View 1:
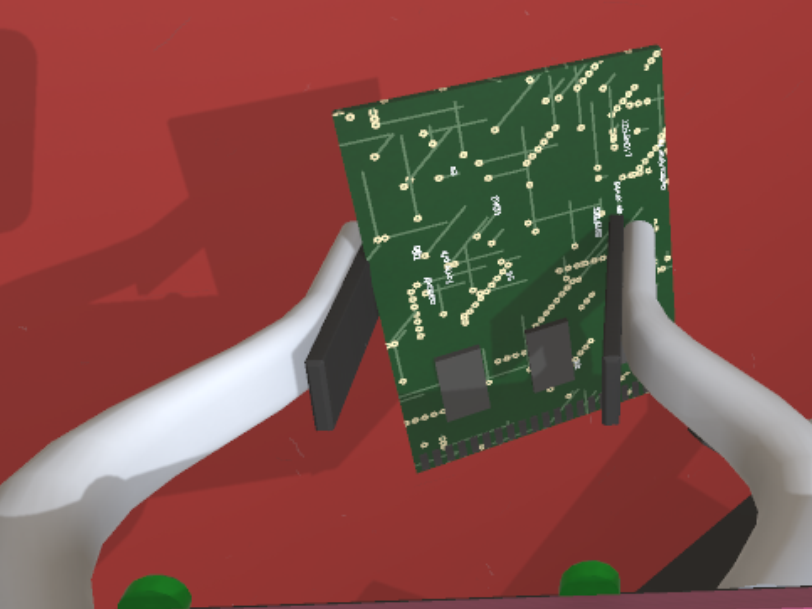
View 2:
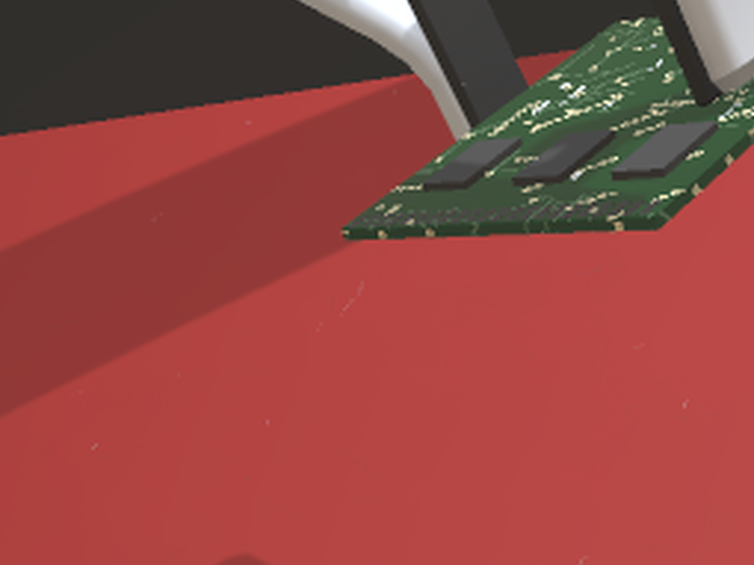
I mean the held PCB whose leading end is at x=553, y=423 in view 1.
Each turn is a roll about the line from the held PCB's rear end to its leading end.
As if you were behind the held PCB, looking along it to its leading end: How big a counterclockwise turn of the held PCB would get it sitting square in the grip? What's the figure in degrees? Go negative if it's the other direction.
-19
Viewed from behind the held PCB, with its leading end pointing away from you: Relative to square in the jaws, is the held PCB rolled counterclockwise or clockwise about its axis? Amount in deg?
Counterclockwise, 19°
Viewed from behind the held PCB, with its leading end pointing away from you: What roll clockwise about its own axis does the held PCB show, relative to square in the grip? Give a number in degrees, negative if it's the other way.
-19
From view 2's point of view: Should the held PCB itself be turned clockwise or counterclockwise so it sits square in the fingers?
Counterclockwise
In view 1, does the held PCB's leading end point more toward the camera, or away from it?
Away
